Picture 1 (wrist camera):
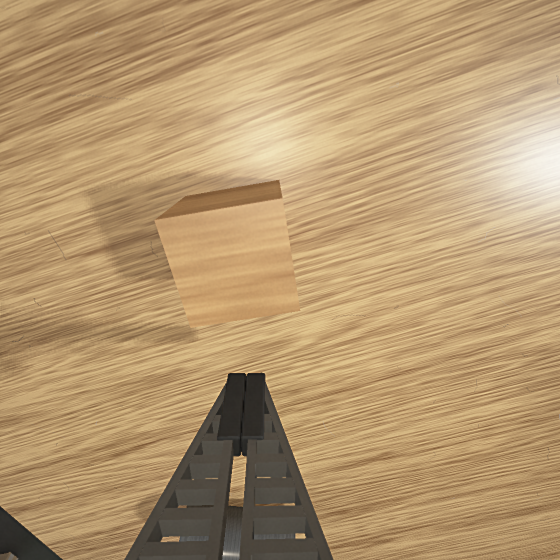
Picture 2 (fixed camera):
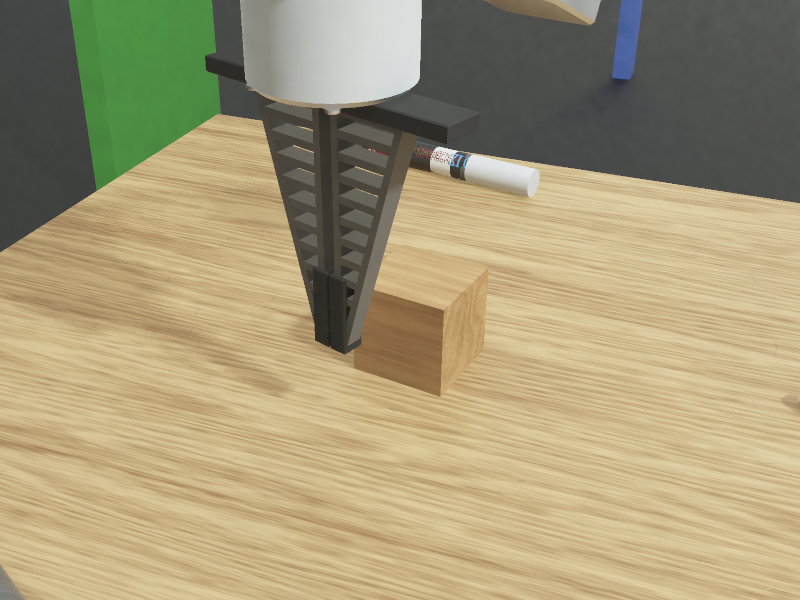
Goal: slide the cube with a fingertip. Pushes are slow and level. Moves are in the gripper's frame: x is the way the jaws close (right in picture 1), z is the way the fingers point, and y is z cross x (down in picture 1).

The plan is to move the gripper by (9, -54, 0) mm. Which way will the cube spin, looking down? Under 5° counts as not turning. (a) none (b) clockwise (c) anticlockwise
c

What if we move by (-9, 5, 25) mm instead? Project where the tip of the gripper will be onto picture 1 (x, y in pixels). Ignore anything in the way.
(232, 353)

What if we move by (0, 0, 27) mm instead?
(250, 342)

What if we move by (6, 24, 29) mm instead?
(263, 377)

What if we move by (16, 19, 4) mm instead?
(284, 405)
